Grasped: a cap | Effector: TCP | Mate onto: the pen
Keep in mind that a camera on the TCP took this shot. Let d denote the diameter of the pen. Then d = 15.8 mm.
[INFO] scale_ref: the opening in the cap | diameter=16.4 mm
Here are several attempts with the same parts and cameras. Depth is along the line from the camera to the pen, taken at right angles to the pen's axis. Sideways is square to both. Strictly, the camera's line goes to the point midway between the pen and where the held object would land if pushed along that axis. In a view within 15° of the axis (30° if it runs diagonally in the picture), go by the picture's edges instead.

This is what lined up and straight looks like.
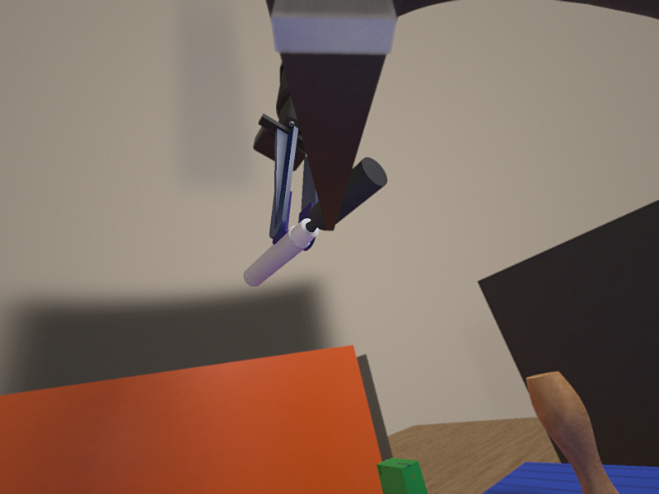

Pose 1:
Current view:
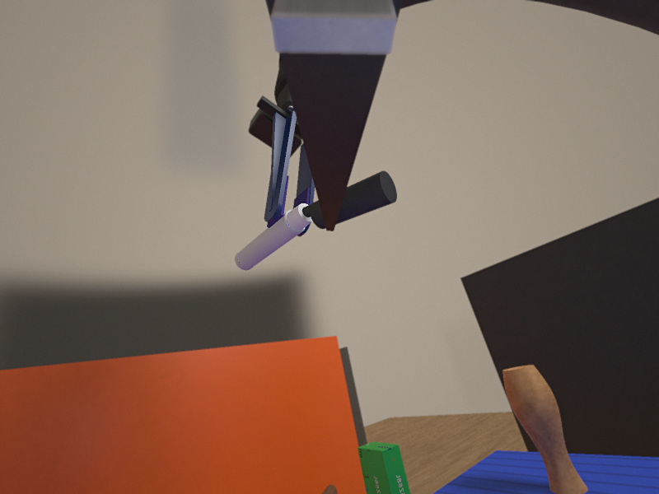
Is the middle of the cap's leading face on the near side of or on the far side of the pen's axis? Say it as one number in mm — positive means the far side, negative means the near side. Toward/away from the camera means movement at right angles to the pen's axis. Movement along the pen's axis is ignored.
-5

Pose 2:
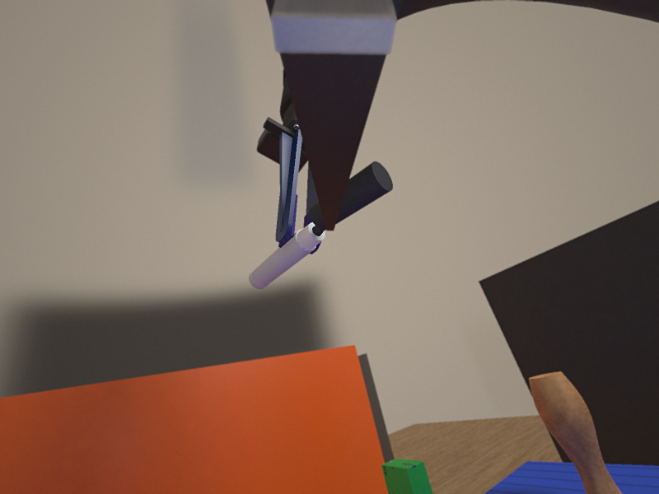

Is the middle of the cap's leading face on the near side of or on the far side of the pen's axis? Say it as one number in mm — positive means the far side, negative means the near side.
-3

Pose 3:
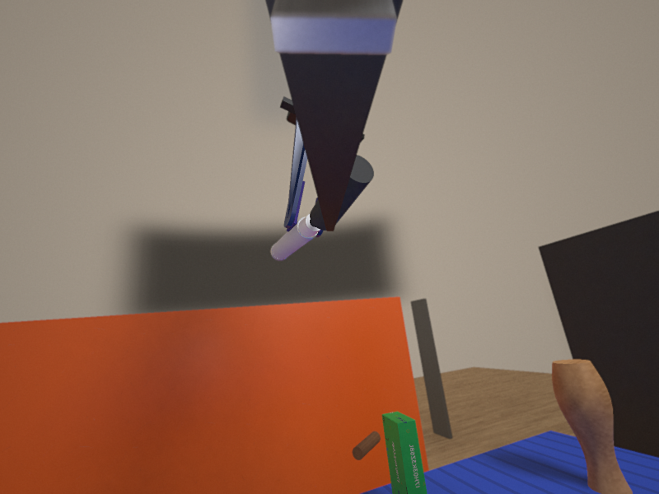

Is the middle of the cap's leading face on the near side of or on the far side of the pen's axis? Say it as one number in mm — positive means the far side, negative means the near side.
-8

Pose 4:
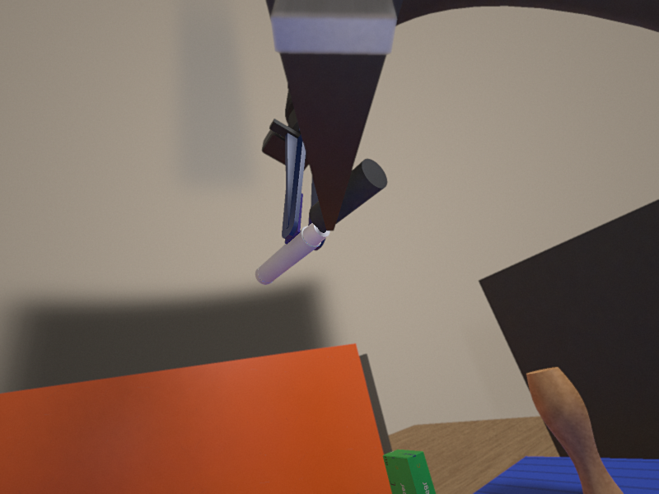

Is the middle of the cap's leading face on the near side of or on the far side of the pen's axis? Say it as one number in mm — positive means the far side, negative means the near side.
-12

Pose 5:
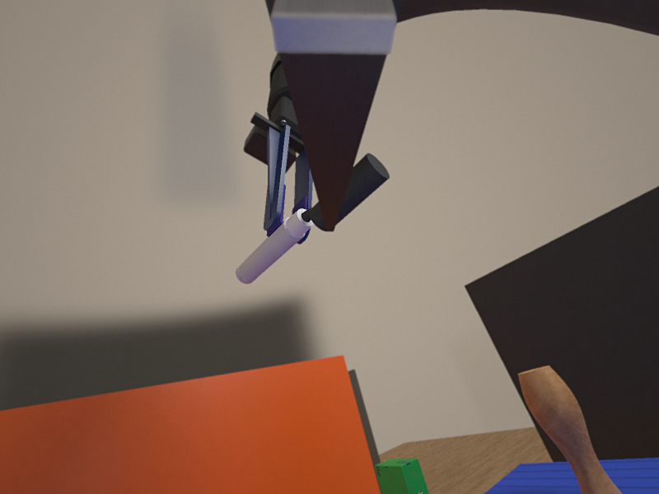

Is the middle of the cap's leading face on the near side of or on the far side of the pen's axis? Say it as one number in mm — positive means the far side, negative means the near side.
-6

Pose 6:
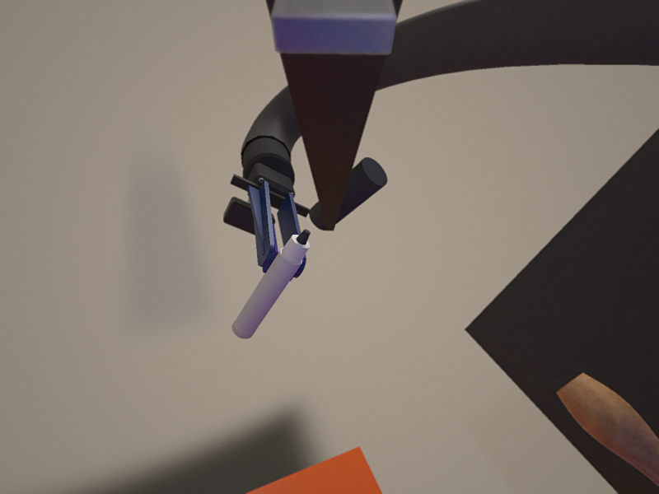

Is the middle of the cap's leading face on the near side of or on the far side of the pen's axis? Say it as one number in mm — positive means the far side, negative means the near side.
1
